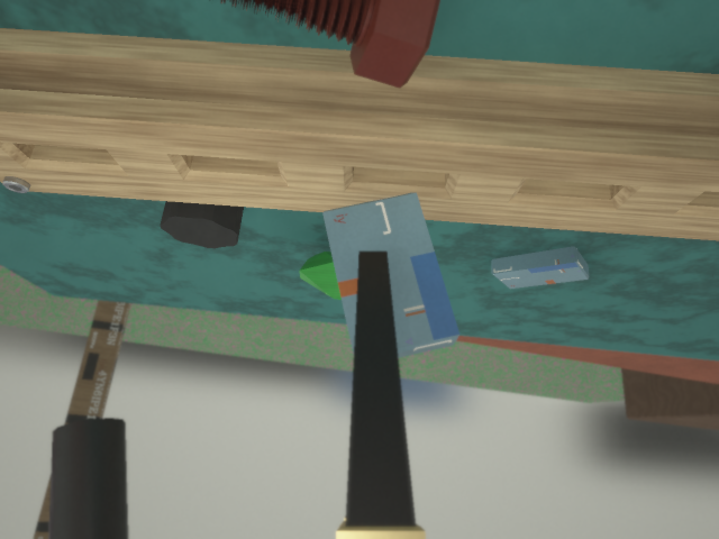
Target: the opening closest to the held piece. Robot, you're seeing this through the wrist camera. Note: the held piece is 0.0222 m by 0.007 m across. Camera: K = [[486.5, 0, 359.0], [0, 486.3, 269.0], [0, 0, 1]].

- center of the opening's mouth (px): (399, 183)
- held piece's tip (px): (369, 207)
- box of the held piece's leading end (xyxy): [325, 192, 412, 221]
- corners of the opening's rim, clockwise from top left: (351, 171), (450, 178), (444, 194), (351, 188)
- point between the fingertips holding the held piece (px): (372, 265)
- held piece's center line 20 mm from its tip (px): (389, 284)
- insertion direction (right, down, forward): [0.08, -0.94, 0.35]
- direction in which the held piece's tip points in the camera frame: [-0.22, -0.91, 0.37]
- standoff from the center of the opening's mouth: 6.9 mm
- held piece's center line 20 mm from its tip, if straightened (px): (363, 287)
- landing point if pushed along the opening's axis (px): (371, 181)
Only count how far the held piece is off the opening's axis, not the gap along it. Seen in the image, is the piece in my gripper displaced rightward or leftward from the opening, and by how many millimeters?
Leftward, 6.8 mm
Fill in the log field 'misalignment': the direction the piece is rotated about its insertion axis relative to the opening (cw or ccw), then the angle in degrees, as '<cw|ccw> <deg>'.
ccw 2.1
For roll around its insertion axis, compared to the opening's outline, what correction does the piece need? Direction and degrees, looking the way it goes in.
Clockwise 2.1°
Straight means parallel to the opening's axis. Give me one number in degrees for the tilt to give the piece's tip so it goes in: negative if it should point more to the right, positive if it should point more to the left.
-16.9°
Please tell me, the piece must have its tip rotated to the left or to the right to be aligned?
To the right.
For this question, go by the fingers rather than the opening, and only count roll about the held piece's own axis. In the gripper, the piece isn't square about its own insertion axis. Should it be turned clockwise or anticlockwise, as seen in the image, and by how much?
clockwise, 2.4°
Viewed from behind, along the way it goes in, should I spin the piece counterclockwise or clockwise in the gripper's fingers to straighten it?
clockwise
